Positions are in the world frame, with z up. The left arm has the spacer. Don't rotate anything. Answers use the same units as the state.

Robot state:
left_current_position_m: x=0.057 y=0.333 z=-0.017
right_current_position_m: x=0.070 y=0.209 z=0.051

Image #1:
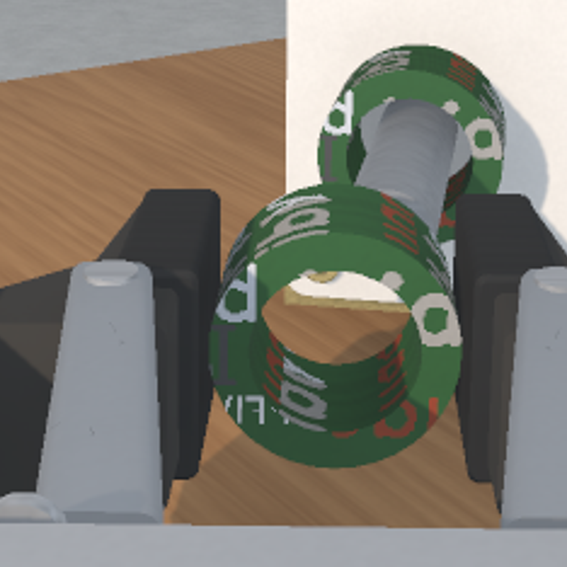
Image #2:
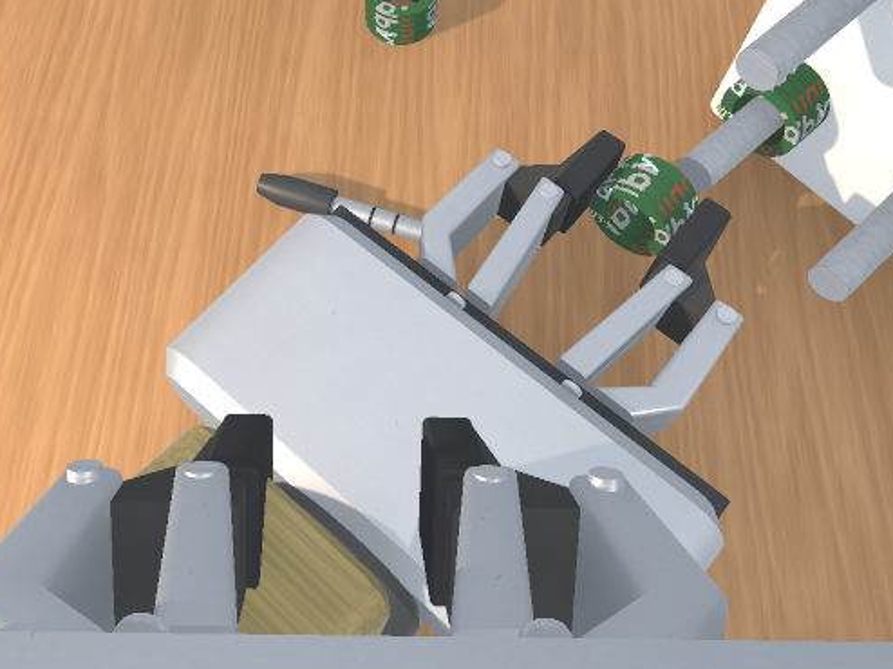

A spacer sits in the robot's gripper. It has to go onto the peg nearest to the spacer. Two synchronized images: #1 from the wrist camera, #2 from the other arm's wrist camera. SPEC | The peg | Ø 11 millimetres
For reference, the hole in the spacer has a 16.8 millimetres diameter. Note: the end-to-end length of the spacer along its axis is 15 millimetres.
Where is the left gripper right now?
x=0.057 y=0.333 z=-0.017
